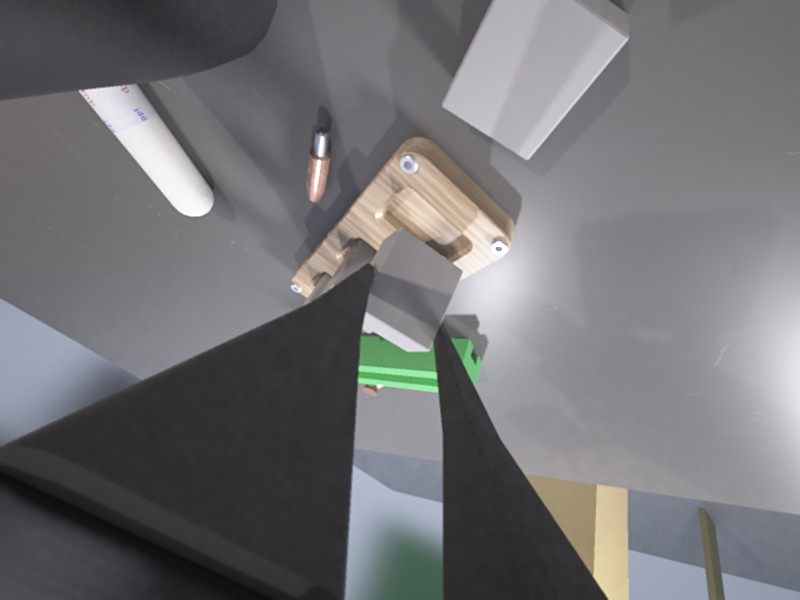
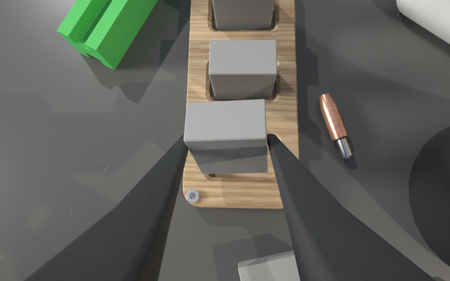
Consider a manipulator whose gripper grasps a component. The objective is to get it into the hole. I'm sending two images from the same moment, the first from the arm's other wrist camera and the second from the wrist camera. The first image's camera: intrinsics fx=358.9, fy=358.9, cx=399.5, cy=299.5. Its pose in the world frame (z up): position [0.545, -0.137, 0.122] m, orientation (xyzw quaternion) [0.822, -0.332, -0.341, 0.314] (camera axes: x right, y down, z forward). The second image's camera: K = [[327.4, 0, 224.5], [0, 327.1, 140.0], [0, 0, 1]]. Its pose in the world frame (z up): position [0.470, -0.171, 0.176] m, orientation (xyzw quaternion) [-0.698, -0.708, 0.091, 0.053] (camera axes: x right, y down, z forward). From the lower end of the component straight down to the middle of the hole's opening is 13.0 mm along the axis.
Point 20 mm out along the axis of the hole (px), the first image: x=407, y=263
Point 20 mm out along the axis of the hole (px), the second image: x=242, y=148
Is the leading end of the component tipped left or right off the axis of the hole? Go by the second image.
Right
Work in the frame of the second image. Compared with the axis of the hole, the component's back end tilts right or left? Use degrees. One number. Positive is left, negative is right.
5
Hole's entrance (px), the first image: x=423, y=231
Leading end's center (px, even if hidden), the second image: x=234, y=156
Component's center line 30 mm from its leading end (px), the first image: x=391, y=320
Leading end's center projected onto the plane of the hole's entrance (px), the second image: x=235, y=160
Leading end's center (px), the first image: x=423, y=254
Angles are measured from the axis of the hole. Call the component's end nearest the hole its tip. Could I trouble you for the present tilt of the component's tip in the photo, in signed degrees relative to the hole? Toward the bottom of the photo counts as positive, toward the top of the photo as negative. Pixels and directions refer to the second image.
+15°
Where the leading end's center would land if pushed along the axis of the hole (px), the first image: x=433, y=233
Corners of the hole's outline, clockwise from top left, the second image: x=207, y=134, x=277, y=134, x=277, y=178, x=206, y=177
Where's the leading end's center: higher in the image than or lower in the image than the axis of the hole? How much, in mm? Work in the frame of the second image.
Lower, 2 mm
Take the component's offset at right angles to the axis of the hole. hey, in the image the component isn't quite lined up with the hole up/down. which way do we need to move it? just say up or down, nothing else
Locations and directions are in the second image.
up
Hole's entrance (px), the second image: x=242, y=155
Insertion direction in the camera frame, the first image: [0.35, -0.74, 0.57]
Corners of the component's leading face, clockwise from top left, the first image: x=384, y=239, x=402, y=226, x=463, y=270, x=440, y=278
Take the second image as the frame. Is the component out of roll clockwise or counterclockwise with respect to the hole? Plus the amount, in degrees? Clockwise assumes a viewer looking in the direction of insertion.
Counterclockwise, 1 deg
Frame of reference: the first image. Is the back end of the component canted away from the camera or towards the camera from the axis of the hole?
Away
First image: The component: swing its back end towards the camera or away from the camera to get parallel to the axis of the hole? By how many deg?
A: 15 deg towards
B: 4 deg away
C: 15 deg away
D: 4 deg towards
A
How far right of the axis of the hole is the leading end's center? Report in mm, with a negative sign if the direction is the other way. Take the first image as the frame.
4
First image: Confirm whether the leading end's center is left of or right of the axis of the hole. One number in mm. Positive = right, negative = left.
4
